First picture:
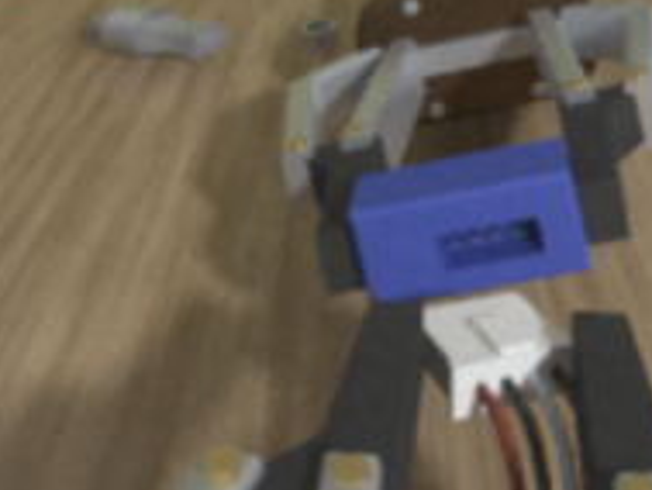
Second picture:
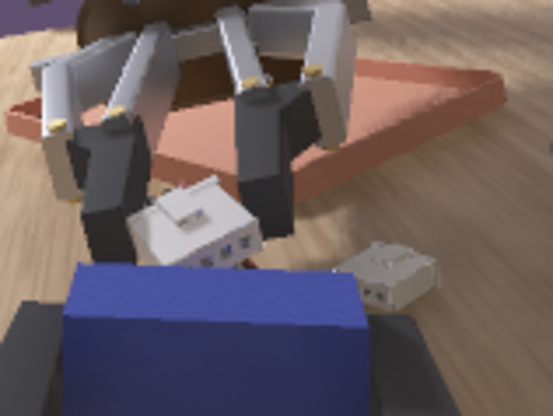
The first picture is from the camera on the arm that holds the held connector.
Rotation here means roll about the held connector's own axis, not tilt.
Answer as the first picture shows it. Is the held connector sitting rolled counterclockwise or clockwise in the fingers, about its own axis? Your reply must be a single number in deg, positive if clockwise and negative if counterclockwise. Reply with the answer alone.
0
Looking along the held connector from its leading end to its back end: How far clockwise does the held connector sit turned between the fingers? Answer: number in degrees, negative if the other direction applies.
0
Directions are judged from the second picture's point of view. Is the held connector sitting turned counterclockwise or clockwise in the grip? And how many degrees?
0°
